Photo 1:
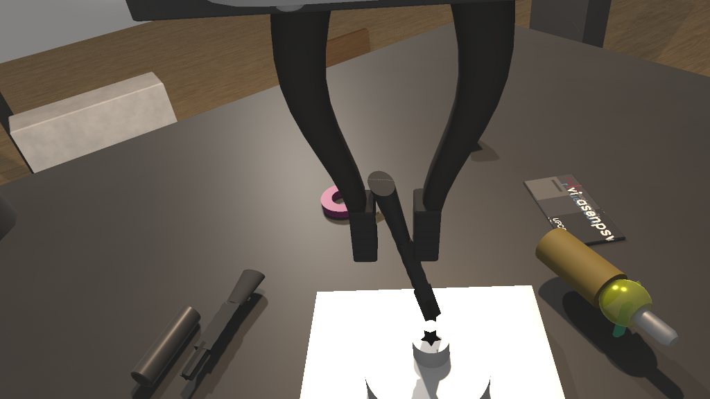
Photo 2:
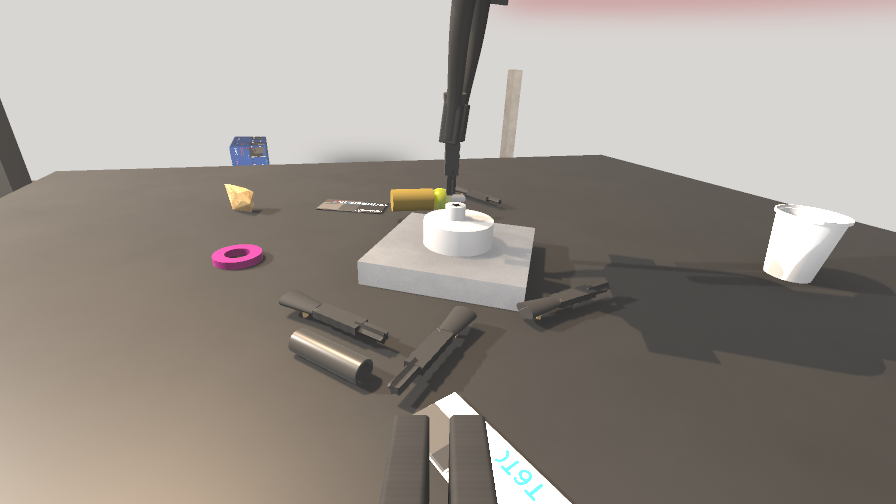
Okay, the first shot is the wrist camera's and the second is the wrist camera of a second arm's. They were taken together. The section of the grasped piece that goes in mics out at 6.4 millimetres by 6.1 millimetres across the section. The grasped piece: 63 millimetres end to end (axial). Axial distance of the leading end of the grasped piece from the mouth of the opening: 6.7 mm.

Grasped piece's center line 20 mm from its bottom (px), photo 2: [451, 165]
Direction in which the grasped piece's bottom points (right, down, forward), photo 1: [0.33, 0.74, 0.59]

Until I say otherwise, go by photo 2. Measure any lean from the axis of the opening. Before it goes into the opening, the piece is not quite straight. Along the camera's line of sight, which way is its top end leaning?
Toward the camera
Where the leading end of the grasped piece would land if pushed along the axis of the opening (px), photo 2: [449, 203]
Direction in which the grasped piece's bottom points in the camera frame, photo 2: [-0.04, 0.81, 0.59]
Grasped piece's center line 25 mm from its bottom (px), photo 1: [414, 270]
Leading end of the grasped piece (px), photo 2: [450, 193]
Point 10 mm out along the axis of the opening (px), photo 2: [456, 190]

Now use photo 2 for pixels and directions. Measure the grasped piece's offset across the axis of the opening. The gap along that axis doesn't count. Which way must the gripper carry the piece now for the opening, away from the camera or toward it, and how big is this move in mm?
Toward the camera, 1.9 mm.

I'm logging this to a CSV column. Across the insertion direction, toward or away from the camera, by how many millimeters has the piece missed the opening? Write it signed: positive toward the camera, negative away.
-1.9
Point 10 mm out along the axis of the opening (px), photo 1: [429, 319]
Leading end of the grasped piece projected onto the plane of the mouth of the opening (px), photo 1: [432, 327]
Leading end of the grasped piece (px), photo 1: [432, 315]
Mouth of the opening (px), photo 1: [430, 337]

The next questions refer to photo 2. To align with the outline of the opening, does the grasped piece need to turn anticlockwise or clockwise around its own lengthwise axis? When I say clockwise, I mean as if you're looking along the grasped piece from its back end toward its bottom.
Clockwise
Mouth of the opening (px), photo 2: [455, 204]
